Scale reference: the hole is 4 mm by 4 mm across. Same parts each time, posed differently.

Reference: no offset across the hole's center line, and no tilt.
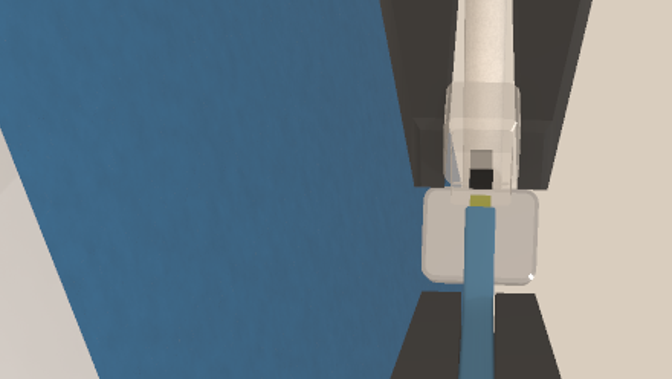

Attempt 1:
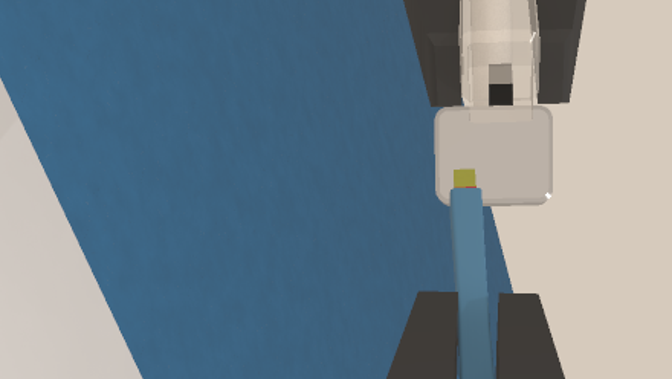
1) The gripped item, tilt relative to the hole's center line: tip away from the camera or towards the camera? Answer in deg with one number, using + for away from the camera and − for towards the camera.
-7
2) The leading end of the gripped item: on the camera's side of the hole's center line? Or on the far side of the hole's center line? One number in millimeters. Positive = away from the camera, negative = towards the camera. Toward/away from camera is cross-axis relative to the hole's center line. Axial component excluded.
7.9
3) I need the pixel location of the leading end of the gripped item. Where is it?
[464, 176]
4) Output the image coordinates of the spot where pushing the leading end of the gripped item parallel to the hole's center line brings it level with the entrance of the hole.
[463, 135]
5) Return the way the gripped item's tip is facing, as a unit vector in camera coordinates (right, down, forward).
[-0.04, -0.80, 0.60]
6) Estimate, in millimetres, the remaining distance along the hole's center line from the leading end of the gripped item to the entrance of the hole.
12.0 mm

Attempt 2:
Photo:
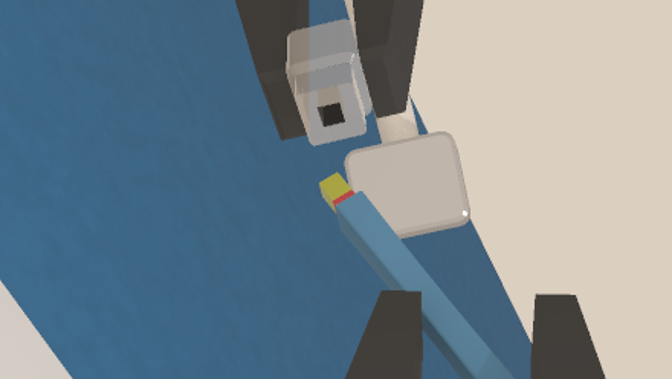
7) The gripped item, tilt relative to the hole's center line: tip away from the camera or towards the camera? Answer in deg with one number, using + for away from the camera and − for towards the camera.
-17
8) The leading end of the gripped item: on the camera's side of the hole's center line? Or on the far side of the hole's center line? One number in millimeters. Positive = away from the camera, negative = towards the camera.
-4.3
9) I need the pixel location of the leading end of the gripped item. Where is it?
[329, 183]
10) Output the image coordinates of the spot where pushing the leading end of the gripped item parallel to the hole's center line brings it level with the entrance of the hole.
[325, 93]
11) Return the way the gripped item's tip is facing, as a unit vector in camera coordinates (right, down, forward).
[-0.58, -0.72, 0.37]
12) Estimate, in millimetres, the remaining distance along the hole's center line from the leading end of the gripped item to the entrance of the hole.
29.3 mm

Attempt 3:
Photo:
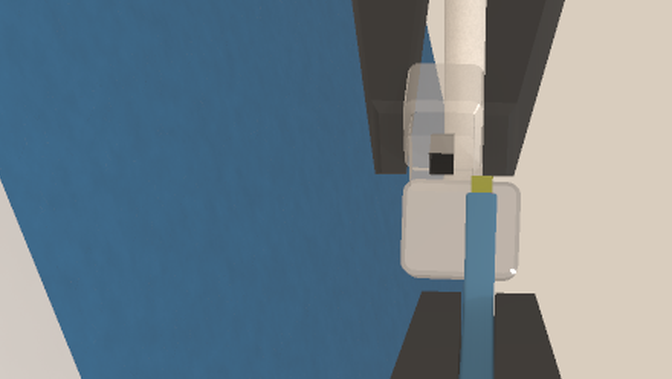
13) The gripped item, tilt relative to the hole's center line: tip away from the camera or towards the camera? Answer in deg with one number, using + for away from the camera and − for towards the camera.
-8
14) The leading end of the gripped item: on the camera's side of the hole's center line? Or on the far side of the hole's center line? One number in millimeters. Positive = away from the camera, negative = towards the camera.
1.9
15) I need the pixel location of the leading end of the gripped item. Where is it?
[482, 183]
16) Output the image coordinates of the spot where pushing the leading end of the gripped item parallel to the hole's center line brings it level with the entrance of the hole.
[482, 176]
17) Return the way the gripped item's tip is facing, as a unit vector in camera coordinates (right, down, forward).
[0.03, -0.77, 0.64]
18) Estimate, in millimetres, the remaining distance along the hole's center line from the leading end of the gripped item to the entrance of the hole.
2.3 mm

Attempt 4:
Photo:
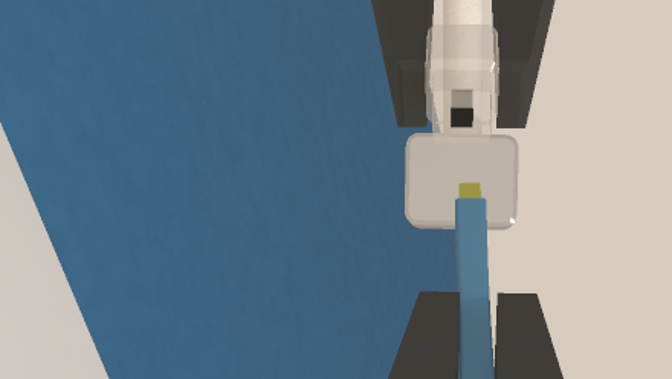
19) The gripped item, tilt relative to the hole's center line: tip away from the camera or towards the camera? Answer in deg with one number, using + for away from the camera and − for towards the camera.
-3
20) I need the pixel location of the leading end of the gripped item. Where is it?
[469, 191]
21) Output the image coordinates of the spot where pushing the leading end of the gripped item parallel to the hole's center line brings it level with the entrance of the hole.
[469, 117]
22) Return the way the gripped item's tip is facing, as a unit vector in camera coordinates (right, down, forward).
[-0.02, -0.73, 0.68]
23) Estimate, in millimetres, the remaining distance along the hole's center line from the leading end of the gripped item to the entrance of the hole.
23.1 mm

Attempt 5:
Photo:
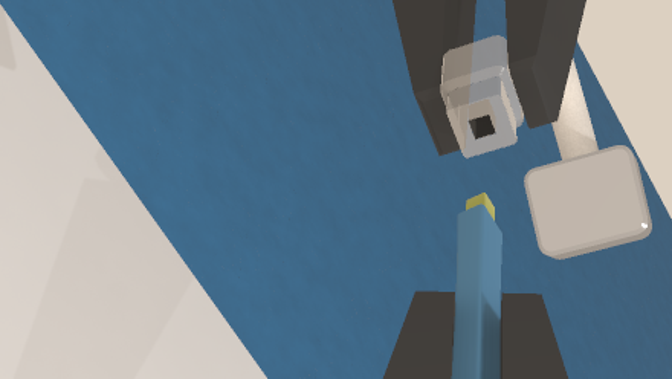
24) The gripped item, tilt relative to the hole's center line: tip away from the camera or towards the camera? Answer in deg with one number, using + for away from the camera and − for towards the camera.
-1
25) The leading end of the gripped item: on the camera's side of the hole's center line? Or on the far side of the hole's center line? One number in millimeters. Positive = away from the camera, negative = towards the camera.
0.0
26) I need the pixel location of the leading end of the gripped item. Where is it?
[480, 203]
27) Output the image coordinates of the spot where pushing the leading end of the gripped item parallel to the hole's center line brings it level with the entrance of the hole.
[482, 127]
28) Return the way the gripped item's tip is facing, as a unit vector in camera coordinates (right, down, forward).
[0.02, -0.67, 0.74]
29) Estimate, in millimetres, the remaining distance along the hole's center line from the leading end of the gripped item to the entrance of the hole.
26.7 mm

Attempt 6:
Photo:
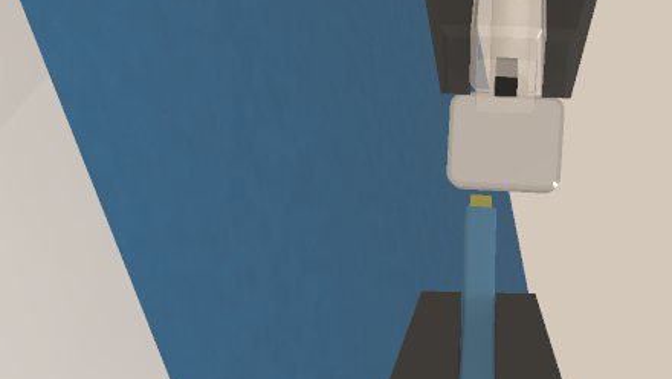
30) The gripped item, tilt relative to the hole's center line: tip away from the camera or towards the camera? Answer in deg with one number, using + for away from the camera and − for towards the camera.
5
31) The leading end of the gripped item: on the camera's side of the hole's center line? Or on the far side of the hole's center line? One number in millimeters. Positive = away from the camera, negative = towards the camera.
7.7
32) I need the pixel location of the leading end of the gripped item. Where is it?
[480, 203]
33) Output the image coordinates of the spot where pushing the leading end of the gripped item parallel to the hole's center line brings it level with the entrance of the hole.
[485, 122]
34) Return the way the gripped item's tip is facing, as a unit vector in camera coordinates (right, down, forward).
[0.02, -0.67, 0.74]
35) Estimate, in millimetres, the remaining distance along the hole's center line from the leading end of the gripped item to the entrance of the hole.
24.1 mm

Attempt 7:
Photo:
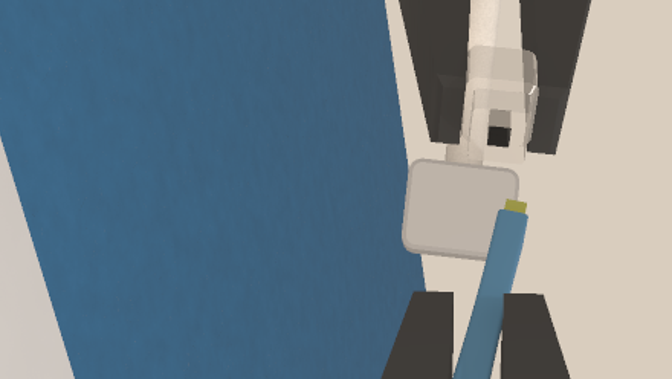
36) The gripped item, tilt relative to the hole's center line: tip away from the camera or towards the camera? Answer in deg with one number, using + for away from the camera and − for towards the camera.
2
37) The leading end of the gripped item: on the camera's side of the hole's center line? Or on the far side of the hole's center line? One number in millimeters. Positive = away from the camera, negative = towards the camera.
0.5
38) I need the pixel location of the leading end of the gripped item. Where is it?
[515, 209]
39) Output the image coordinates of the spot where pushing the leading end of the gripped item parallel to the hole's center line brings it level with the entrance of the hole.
[514, 138]
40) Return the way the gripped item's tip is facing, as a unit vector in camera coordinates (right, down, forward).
[0.17, -0.64, 0.75]
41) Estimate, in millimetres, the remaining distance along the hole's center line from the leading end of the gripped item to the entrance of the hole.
23.3 mm
